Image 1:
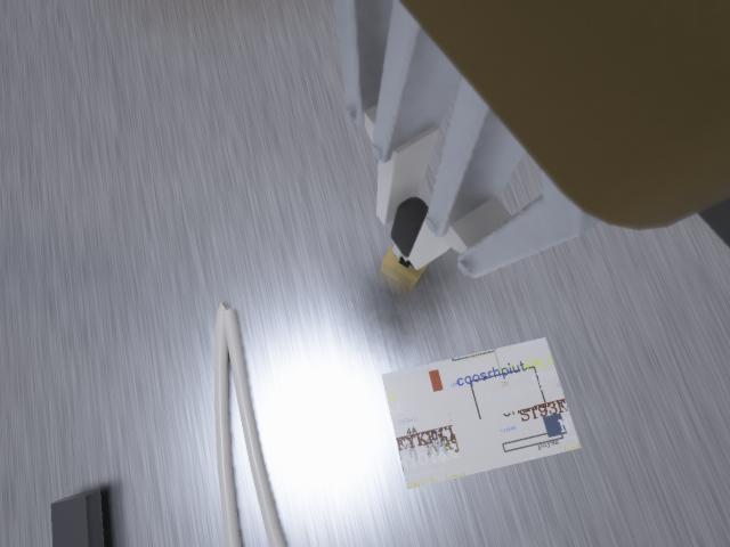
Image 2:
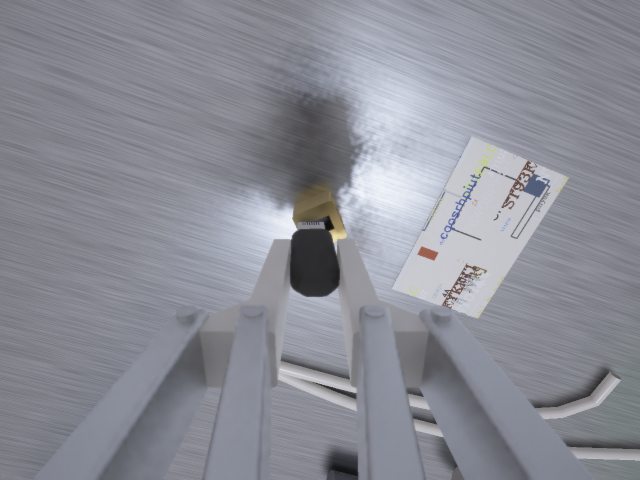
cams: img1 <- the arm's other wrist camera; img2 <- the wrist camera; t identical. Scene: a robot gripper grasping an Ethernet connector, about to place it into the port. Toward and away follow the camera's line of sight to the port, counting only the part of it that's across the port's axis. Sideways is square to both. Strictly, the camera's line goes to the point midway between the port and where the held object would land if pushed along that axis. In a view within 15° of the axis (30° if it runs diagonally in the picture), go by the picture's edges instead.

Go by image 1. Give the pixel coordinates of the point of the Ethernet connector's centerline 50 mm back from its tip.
[419, 213]
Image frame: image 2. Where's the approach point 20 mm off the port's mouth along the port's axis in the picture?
[320, 243]
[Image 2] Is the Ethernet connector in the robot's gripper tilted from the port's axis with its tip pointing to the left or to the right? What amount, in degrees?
left, 2°
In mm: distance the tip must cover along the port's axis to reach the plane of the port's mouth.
2.0 mm
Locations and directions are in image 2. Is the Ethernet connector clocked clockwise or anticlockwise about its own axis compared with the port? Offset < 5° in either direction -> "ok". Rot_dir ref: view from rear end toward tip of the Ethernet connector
clockwise
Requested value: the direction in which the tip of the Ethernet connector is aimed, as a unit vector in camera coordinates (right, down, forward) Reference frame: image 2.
[-0.04, -0.39, 0.92]
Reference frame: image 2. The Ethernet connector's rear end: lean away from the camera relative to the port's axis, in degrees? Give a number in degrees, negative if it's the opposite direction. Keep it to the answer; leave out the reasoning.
1
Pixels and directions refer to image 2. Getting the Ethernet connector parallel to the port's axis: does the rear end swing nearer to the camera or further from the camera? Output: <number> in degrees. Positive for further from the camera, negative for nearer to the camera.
-1
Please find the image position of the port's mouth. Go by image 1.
[409, 256]
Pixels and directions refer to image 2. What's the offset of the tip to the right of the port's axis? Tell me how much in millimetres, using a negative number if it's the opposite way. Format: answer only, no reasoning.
-4.1
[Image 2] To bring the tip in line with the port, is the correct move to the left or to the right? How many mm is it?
right, 4.1 mm
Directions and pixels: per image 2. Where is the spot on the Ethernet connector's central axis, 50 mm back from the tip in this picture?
[315, 284]
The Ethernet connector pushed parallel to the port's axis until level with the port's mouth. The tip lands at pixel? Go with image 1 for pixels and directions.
[404, 249]
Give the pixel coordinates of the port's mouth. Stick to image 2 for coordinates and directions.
[319, 227]
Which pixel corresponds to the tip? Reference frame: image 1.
[404, 248]
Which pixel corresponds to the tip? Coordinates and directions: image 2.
[310, 228]
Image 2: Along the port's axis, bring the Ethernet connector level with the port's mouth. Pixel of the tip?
[310, 227]
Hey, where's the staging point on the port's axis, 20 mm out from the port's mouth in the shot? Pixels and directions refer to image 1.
[414, 243]
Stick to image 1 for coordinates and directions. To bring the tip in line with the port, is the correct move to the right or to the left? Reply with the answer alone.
right
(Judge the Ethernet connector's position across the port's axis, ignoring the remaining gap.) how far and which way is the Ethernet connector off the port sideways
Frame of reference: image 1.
3.5 mm left
